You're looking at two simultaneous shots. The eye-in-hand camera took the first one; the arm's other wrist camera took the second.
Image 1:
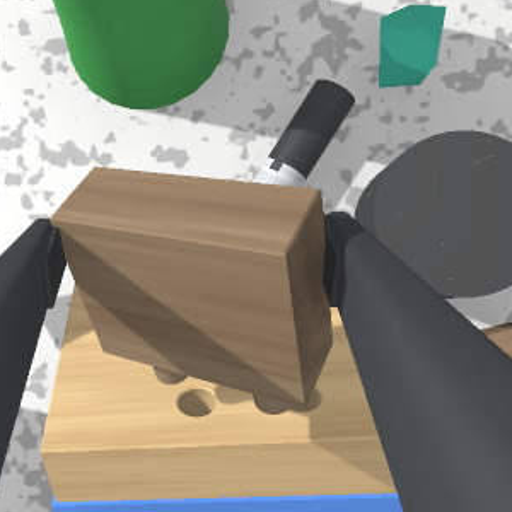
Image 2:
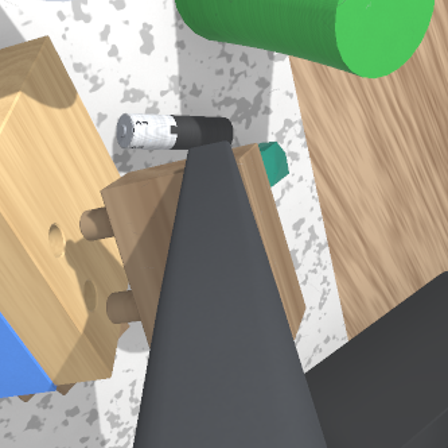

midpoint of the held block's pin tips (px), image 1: [221, 385]
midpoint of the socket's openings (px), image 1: [248, 398]
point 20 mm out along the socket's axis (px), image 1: [244, 335]
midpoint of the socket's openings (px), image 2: [74, 268]
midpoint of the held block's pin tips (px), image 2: [99, 267]
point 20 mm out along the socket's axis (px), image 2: [138, 257]
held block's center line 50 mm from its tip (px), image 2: [273, 238]
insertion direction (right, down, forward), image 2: [-0.93, 0.23, 0.27]
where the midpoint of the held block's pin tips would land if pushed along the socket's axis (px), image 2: [61, 274]
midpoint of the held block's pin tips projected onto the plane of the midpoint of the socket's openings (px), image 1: [225, 422]

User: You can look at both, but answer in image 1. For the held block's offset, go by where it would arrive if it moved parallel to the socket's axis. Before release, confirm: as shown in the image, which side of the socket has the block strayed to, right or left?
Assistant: Left

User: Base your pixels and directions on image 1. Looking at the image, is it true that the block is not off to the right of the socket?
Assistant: Yes

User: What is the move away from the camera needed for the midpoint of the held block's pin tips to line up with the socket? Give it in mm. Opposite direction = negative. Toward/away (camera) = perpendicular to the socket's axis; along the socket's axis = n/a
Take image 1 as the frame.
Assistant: +7.0

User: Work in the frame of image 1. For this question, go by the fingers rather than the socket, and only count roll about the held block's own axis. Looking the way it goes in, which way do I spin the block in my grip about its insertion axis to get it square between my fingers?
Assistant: Counterclockwise

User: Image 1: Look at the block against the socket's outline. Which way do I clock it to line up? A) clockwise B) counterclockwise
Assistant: B

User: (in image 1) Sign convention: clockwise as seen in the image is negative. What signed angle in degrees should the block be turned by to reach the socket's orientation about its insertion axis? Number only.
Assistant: 27

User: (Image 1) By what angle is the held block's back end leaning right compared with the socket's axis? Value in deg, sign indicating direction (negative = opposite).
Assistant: -5

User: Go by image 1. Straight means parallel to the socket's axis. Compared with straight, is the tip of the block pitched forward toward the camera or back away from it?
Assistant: The tip is pitched back away from the camera.

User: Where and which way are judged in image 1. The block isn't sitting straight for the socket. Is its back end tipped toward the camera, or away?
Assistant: Toward
